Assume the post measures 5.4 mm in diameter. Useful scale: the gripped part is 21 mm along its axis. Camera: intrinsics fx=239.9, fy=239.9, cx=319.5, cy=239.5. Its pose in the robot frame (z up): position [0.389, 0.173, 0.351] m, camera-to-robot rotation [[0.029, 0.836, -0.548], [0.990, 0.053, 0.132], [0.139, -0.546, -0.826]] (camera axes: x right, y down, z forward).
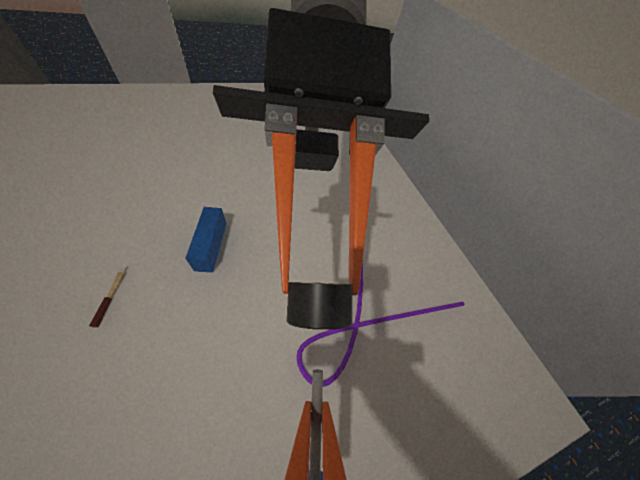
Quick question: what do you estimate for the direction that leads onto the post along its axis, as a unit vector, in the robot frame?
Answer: [0.91, 0.00, -0.41]
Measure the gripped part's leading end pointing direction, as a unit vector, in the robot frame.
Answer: [0.91, 0.00, -0.41]
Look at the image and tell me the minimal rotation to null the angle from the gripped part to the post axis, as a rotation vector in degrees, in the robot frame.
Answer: [0, 0, 0]
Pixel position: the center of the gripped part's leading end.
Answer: (319, 323)
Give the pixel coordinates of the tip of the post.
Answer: (317, 371)
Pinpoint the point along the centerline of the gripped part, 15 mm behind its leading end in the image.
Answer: (320, 293)
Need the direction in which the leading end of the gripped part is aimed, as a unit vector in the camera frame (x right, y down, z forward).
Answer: [-0.03, 0.99, -0.16]
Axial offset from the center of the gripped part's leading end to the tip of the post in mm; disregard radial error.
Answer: 24 mm
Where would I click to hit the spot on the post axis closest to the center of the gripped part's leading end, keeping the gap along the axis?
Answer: (319, 323)
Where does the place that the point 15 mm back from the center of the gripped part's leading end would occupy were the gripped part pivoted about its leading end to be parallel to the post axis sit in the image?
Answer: (320, 293)
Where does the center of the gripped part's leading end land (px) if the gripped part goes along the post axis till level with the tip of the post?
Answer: (317, 371)
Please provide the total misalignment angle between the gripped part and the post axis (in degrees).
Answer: 0
